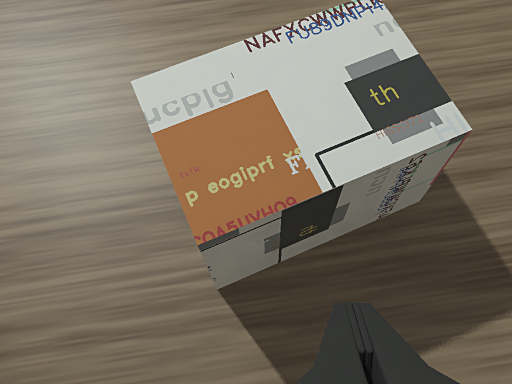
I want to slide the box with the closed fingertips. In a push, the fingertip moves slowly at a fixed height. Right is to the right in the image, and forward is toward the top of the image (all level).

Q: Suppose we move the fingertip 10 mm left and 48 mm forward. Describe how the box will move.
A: It slides along with almost no turn.

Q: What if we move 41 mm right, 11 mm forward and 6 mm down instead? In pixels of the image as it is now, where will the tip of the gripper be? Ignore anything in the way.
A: (487, 287)

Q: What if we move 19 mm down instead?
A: (340, 331)
